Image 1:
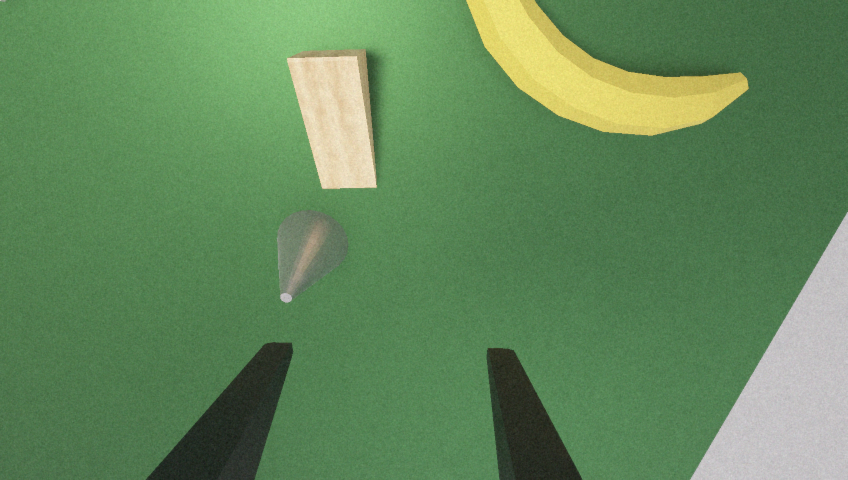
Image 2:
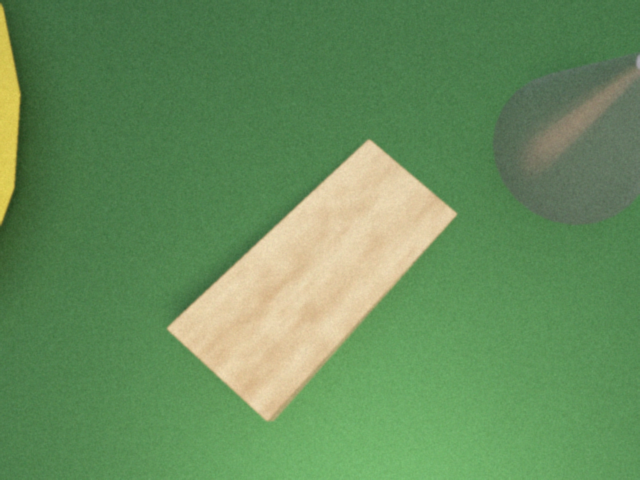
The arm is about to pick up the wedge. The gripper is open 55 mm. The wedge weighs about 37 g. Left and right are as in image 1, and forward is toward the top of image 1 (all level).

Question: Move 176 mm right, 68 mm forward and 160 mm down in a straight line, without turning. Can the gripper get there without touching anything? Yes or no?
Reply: Yes
